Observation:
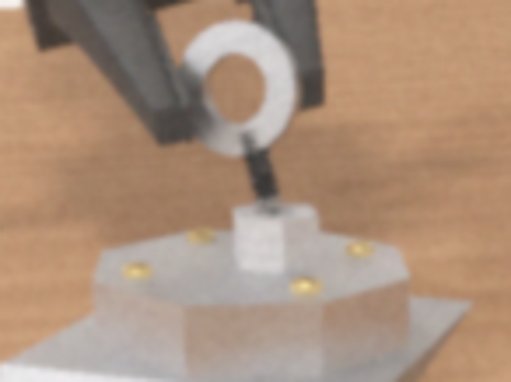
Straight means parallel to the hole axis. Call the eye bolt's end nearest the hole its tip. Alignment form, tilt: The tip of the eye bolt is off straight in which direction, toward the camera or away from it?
The tip is off straight by 15.6° toward the camera.

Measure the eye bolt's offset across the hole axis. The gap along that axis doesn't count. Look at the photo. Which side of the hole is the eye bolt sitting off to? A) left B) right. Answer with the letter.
A

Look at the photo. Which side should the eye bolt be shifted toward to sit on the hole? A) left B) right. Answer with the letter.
B

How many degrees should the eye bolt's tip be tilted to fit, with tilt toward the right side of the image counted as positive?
-14.6°

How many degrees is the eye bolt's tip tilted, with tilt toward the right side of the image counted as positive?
14.6°

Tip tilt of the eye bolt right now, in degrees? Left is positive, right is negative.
-14.6°
